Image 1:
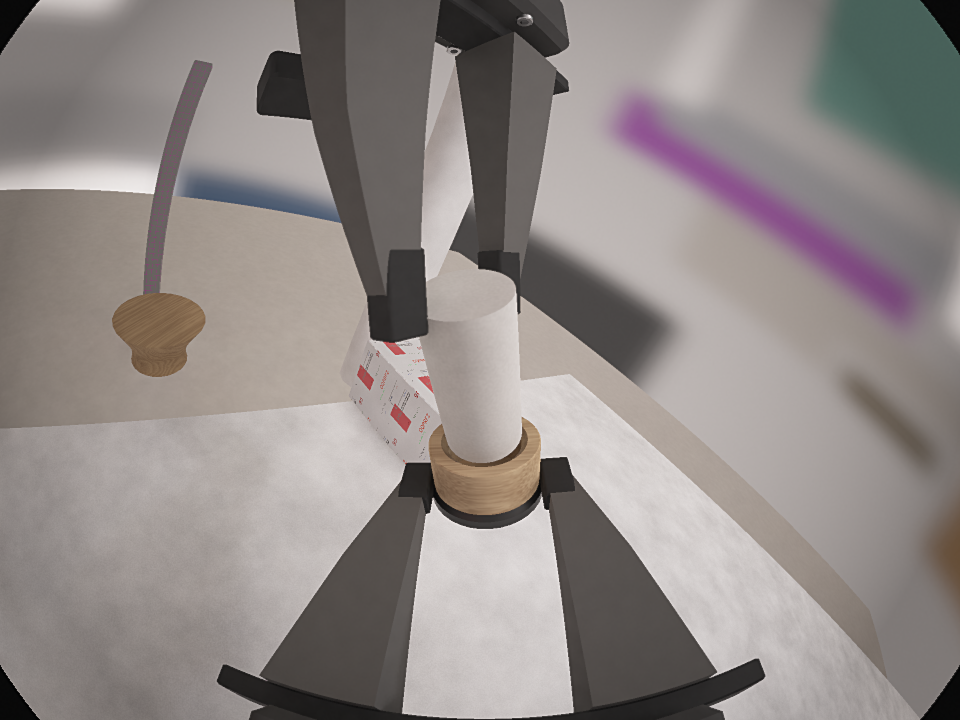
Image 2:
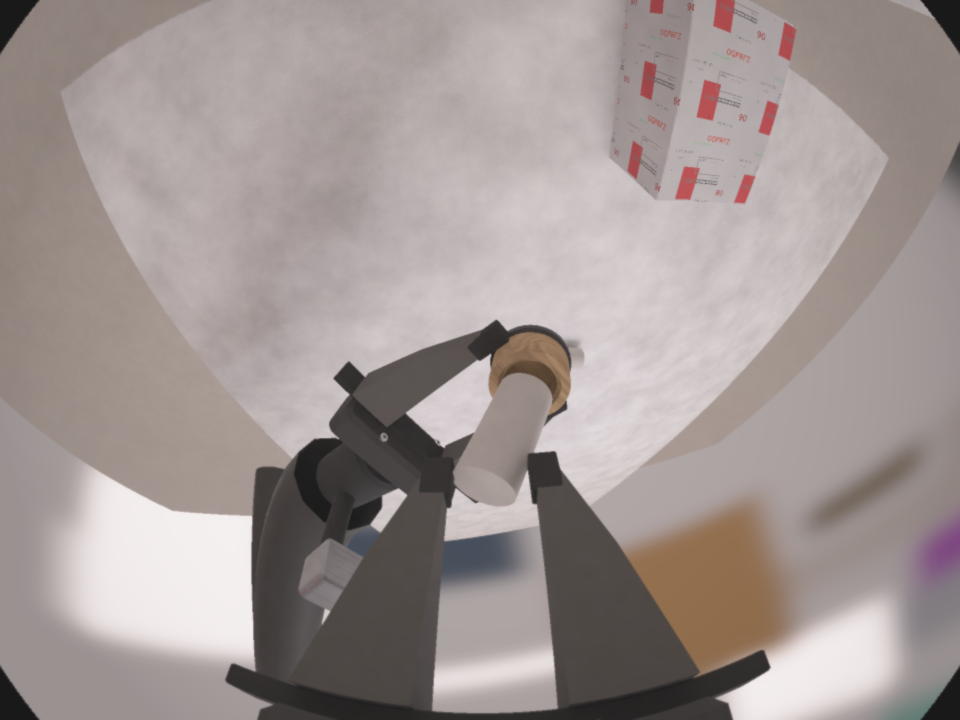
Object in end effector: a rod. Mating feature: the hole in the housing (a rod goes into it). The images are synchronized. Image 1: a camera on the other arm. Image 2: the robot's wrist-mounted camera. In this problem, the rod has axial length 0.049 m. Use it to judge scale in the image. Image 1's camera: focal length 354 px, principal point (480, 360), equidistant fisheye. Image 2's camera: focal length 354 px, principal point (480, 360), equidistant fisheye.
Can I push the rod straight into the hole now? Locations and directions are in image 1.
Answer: No. Swing the rod's tail end 3 degrees right and 16 degrees away from the camera, pivoting on its tip. Move the rod 0.21 cm away from the camera. Then guide it straight in.
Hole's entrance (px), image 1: (484, 438)
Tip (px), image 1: (483, 431)
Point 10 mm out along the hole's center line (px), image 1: (482, 412)
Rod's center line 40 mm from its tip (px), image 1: (467, 325)
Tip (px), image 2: (525, 394)
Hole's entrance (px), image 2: (529, 386)
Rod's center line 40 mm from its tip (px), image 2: (493, 467)
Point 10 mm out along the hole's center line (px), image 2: (528, 400)
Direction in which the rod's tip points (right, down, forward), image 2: [0.38, -0.59, 0.71]
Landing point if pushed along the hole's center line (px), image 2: (525, 389)
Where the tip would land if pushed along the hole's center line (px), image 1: (484, 442)
